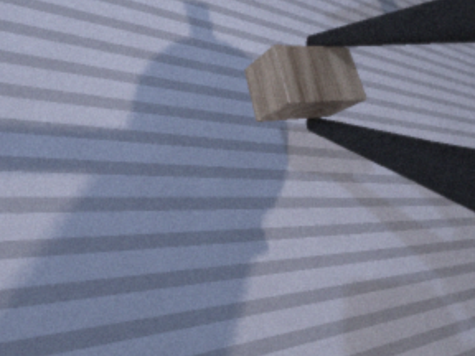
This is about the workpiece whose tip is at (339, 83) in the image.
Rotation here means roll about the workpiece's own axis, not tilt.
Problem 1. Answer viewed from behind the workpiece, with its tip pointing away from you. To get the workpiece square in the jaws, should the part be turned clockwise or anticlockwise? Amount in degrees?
Clockwise, 26°

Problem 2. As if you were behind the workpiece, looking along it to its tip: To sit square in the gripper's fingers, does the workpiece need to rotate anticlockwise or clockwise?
Clockwise

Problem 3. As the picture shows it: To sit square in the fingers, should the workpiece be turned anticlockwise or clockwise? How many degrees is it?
Clockwise, 26°
